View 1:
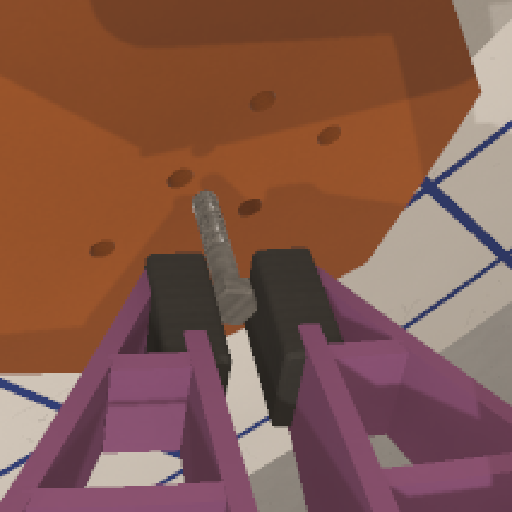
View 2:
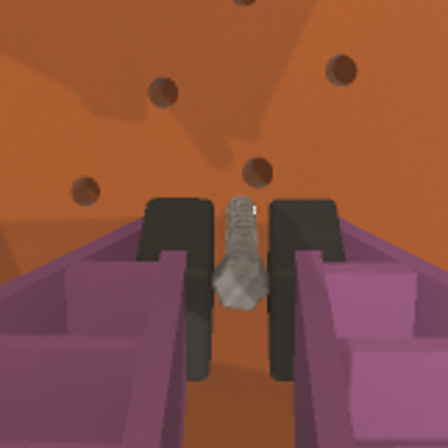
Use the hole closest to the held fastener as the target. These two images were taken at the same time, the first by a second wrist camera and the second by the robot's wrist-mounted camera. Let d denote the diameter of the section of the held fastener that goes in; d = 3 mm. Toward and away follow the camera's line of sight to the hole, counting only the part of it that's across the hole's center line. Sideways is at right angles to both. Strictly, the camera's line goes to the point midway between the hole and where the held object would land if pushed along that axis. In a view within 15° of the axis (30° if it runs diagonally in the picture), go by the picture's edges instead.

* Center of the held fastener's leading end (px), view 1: [204, 200]
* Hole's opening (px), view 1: [180, 178]
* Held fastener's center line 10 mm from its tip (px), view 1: [219, 253]
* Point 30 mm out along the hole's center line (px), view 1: [271, 383]
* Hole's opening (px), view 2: [257, 172]
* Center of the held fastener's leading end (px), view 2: [241, 208]
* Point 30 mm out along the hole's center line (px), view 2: [188, 206]
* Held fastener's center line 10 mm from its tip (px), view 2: [241, 246]
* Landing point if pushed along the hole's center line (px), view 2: [254, 201]
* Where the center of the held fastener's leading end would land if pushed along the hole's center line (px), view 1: [186, 160]
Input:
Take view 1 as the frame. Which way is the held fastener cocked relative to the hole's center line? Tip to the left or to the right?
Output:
Right
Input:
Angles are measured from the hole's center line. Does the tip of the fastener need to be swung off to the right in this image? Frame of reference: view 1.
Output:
No.
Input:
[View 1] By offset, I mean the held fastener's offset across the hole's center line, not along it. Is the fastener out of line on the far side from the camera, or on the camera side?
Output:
On the camera side, 3 mm.
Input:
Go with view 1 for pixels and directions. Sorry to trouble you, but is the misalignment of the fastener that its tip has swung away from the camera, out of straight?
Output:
Yes
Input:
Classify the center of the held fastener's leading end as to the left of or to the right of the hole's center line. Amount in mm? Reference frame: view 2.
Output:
0 mm
